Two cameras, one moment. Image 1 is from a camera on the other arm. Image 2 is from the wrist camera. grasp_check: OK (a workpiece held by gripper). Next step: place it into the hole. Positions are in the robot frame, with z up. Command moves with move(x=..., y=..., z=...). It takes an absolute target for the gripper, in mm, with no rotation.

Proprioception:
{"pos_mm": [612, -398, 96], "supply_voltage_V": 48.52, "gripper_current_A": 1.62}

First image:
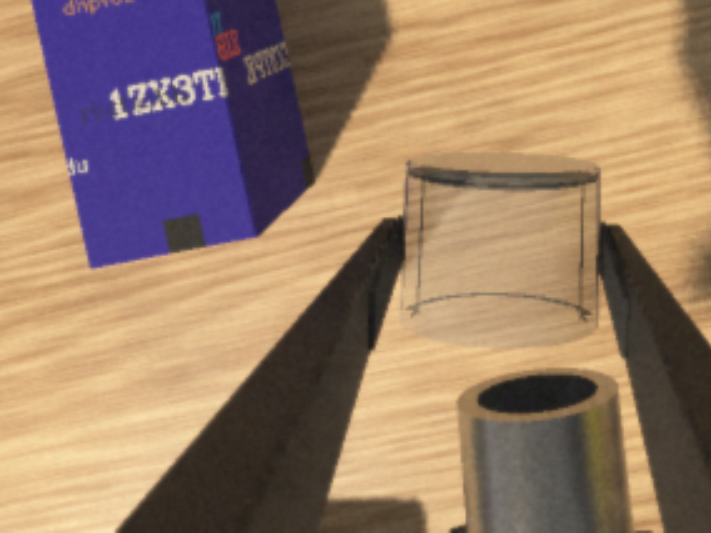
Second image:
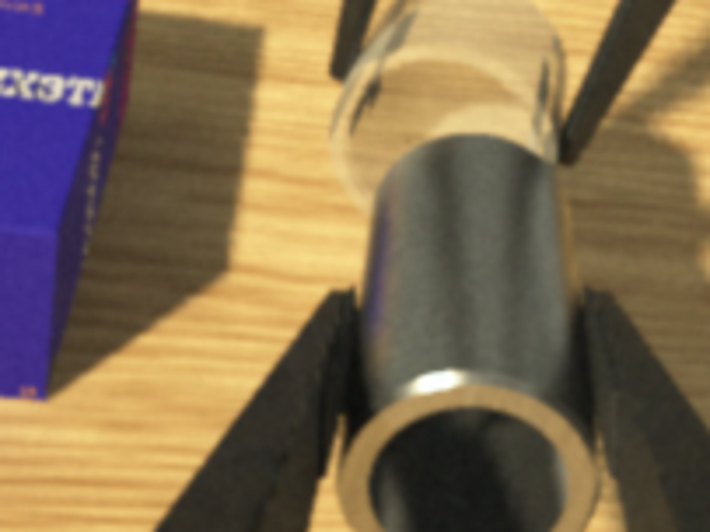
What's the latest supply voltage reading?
48.52 V
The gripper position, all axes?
[612, -398, 96]
